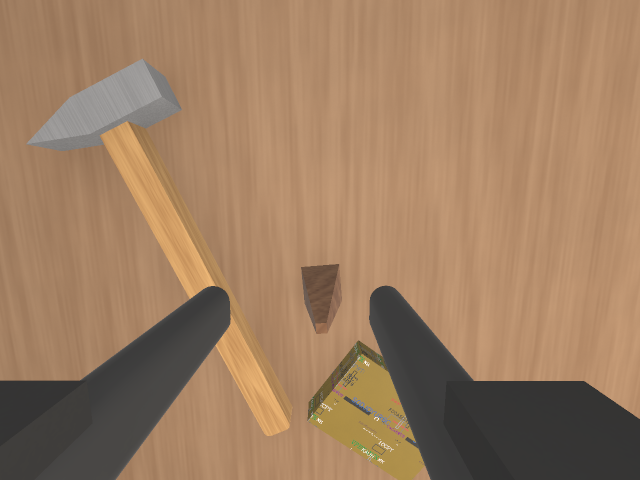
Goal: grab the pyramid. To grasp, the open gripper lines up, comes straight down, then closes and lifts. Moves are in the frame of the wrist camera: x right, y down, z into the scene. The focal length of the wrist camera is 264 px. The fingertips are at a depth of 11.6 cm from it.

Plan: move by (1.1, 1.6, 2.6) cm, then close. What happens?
It's held firmly, and lifts cleanly.

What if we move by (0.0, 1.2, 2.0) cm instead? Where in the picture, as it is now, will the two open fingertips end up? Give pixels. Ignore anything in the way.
(243, 323) and (361, 322)

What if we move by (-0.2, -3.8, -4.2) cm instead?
(173, 212) and (389, 212)

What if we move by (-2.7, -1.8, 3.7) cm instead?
(205, 262) and (310, 262)
